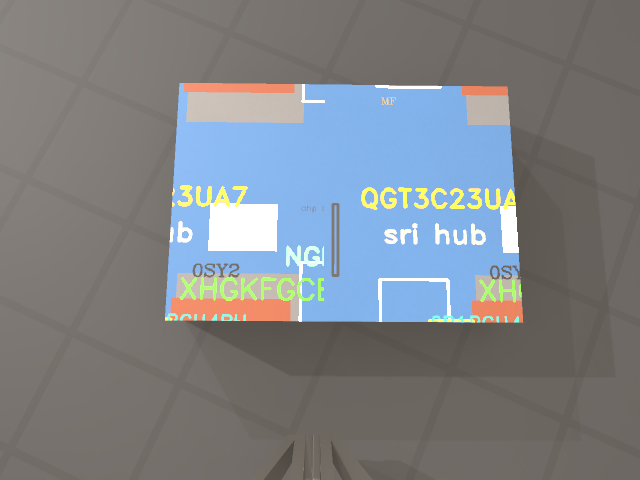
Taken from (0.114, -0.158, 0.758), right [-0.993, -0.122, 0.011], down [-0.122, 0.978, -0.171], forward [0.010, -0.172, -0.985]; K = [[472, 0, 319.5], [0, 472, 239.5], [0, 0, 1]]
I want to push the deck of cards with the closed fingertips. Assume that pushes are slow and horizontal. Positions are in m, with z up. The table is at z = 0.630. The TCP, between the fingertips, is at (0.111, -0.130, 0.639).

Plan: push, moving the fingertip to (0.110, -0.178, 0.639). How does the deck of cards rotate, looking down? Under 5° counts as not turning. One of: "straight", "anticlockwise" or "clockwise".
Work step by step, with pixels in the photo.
The push goes from (312, 443) to (341, 244).
In the photo, it goes mostly up.
The center of mass is at (342, 206).
The push's line passes through the center of mass.
Pushing up, through the center of mass, slides it with almost no turn.
Answer: straight

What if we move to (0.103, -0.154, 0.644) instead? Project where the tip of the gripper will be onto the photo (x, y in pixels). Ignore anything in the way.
(358, 345)

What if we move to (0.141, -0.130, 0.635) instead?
(192, 424)

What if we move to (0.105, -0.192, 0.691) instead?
(399, 105)
